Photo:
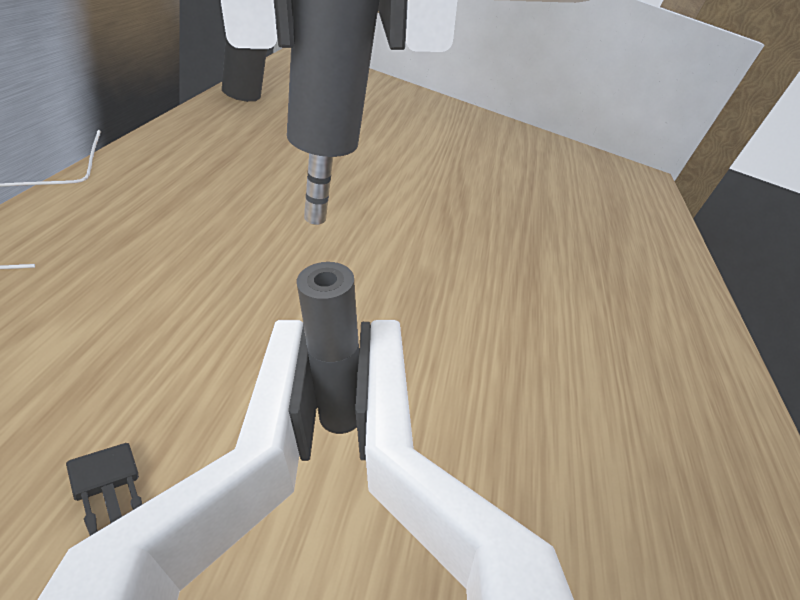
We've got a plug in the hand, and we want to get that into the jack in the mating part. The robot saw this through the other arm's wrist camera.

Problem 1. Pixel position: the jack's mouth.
[325, 279]

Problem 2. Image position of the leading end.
[314, 220]

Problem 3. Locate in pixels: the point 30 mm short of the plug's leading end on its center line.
[334, 17]

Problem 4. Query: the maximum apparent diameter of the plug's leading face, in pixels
15 px

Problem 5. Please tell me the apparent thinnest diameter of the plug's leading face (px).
9 px

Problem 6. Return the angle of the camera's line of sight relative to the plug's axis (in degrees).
55.7°

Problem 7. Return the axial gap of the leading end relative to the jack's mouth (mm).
8.0 mm

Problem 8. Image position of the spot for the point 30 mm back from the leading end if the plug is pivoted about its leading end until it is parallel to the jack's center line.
[289, 12]

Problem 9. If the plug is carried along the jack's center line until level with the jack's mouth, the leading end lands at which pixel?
[319, 260]

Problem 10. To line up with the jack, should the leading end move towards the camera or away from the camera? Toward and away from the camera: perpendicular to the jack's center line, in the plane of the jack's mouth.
towards

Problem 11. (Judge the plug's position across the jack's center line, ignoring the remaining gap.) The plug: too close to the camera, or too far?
Too far

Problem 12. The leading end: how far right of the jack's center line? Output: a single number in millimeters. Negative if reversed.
-0.6

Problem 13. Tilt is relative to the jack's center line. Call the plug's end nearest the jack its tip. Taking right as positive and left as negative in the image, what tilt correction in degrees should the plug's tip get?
10.4°

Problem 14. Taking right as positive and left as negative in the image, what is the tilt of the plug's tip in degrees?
-10.4°
